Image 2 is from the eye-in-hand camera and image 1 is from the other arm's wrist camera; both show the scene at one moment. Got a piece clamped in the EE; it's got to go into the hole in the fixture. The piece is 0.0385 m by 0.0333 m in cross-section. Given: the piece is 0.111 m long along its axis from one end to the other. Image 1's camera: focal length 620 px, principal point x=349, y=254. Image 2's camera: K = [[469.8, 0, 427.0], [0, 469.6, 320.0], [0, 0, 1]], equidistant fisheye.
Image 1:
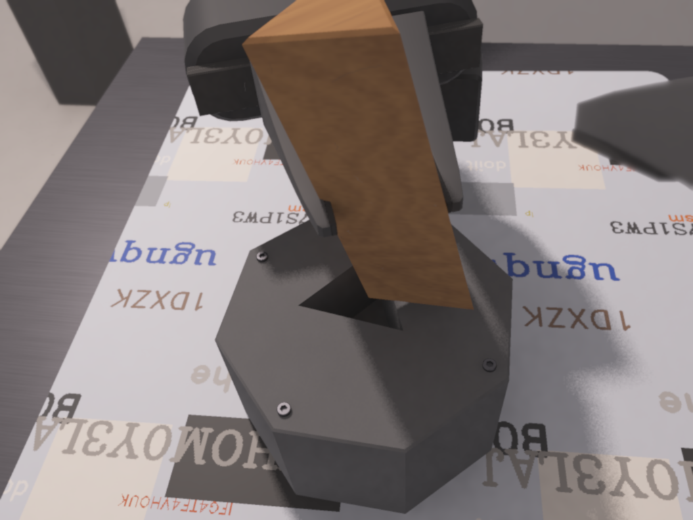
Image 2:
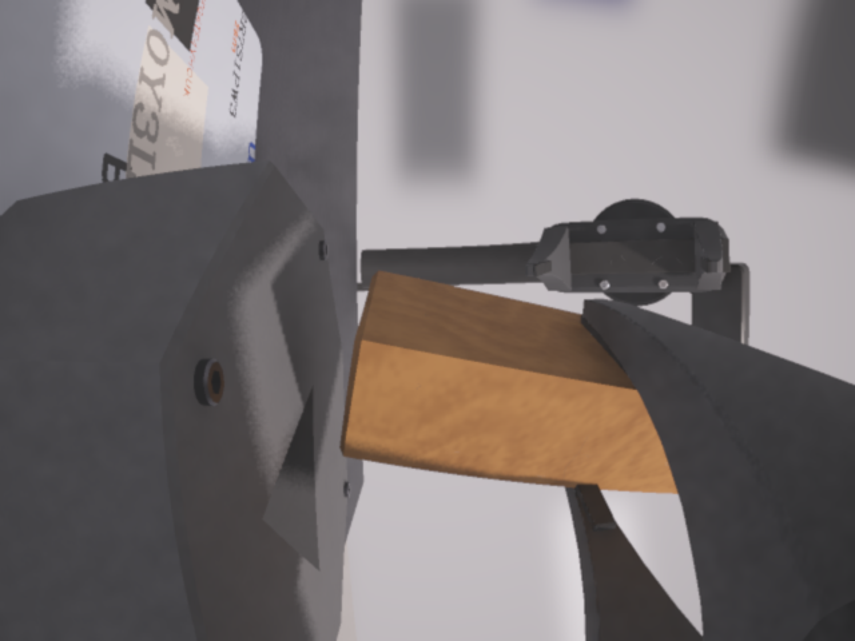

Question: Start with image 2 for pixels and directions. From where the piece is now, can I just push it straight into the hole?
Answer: Not yet. Tilt the piece's rear end 11.0 deg up in the image and 7.4 deg towards the camera, pivoting on its tip. Shift the piece 2.47 cm down in the image and 0.59 cm away from the camera. Then guide it straight in.
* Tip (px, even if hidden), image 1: x=427, y=278
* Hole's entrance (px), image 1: x=359, y=293
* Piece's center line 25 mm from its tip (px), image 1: x=412, y=236
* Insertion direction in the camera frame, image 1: [0.07, 0.65, 0.76]
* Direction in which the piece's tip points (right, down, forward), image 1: [0.29, 0.58, 0.76]
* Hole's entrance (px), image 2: x=301, y=490
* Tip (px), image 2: x=355, y=355
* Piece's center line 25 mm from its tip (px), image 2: x=491, y=380
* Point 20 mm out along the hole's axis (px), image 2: x=408, y=491
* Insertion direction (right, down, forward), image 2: [-1.00, 0.02, -0.03]
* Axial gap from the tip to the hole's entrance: 1.13 cm
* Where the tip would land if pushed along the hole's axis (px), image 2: x=293, y=356
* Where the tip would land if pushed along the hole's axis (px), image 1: x=426, y=297
